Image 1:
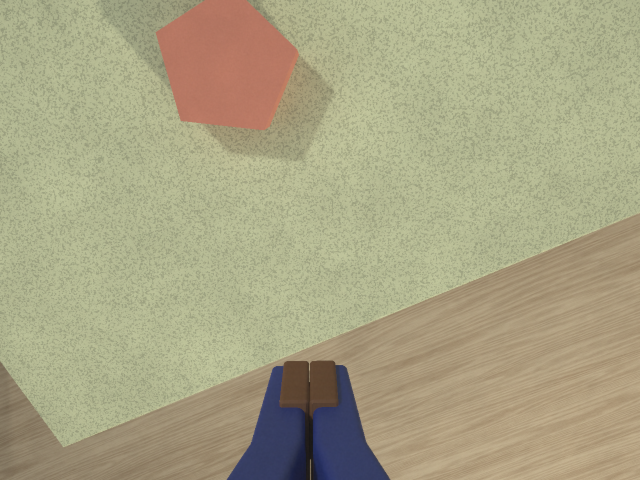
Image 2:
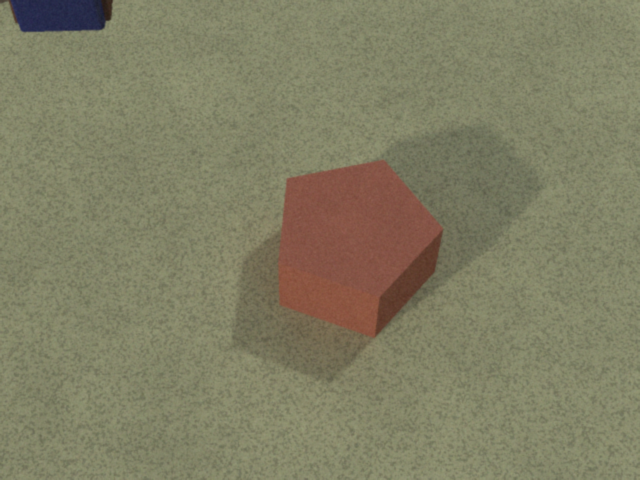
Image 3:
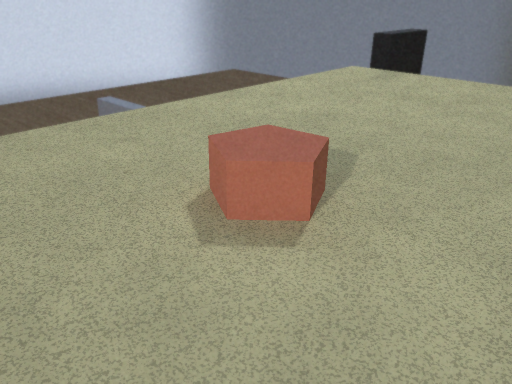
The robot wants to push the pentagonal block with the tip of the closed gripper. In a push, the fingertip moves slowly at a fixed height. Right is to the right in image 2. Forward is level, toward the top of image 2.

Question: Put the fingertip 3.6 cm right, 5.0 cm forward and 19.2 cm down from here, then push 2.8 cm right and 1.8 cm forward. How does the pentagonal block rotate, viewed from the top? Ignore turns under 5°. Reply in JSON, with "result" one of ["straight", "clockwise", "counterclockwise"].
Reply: {"result": "clockwise"}
